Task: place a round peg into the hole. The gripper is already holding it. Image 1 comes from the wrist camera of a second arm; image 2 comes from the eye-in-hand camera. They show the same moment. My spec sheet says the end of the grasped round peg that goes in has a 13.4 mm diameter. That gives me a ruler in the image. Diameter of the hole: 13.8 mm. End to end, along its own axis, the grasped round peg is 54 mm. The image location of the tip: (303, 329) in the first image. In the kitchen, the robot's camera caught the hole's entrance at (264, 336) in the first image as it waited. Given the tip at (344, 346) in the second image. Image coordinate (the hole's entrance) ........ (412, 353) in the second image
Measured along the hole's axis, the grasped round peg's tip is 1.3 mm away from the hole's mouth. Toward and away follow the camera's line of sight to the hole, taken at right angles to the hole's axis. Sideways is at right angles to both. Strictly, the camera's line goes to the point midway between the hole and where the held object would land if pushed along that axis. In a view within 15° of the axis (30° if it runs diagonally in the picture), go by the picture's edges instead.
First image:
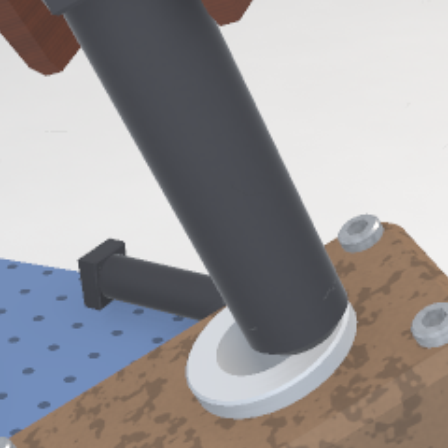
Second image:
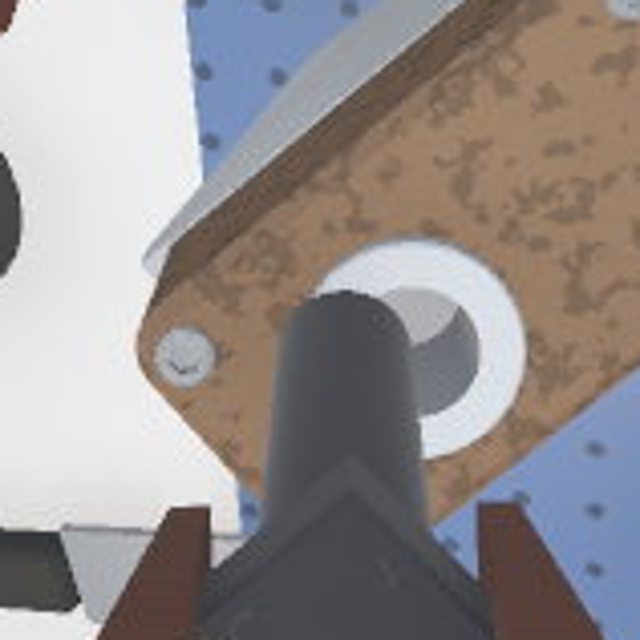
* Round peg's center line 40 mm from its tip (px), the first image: (148, 32)
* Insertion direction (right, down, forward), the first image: [0.41, 0.67, 0.62]
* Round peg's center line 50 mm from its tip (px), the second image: (344, 610)
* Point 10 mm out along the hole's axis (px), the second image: (417, 386)
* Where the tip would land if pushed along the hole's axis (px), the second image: (344, 342)
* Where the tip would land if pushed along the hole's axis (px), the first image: (307, 337)
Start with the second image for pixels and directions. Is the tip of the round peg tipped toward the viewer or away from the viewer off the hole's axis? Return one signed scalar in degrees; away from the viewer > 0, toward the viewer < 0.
-4
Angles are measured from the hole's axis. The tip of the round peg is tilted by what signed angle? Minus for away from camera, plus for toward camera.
+4°
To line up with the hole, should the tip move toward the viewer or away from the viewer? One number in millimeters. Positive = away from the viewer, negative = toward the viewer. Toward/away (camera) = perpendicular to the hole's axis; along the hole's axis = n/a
2
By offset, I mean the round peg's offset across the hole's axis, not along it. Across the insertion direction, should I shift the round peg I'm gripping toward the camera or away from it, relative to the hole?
I should shift it away from the camera.
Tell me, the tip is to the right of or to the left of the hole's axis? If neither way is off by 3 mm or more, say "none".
Left
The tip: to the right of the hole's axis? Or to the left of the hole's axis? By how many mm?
Left, 7 mm
